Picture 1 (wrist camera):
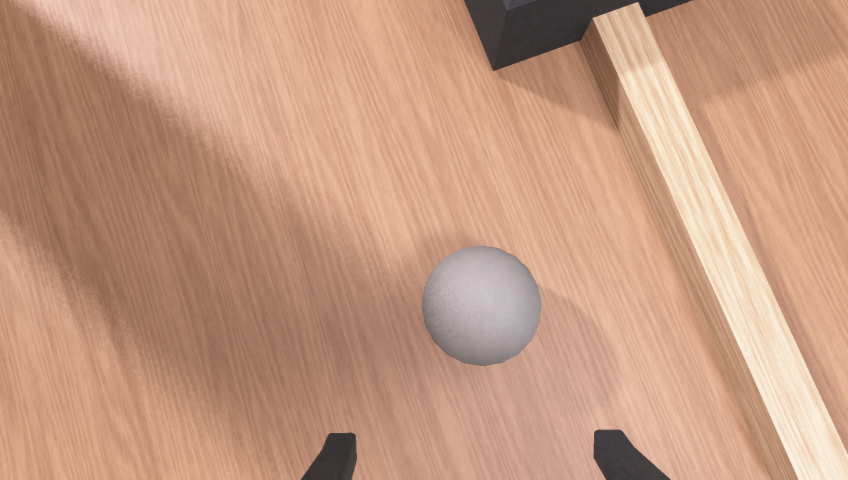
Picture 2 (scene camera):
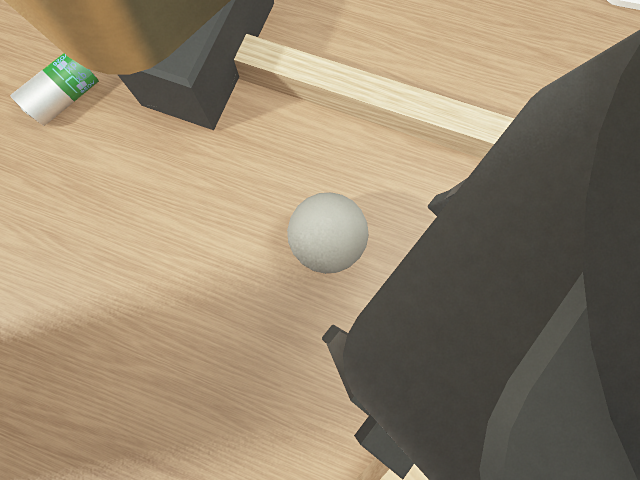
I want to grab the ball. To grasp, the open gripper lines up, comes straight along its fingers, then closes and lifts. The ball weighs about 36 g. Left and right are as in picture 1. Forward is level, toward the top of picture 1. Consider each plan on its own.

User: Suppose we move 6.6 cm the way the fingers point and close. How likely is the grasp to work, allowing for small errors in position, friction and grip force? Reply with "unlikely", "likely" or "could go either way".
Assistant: unlikely

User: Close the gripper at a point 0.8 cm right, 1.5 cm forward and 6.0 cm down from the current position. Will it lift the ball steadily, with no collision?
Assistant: No.

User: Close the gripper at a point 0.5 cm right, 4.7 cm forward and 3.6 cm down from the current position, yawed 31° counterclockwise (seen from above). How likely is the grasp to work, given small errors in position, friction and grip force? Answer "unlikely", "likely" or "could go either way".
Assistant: unlikely
